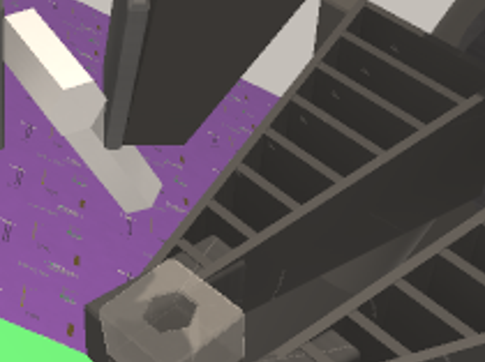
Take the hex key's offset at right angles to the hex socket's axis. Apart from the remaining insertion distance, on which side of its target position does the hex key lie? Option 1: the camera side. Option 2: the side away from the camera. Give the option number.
2

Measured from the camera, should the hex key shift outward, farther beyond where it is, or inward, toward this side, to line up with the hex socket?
Inward

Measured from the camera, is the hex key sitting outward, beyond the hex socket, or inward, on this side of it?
Outward

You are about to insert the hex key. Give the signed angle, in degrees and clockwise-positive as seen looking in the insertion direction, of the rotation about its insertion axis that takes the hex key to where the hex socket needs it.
-13°

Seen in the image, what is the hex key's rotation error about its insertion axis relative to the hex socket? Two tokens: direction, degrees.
clockwise 13

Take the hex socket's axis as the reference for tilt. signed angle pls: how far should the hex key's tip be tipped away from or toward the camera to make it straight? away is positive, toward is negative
-11°

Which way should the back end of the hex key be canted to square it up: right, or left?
It should be canted right.

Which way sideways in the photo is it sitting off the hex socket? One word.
left
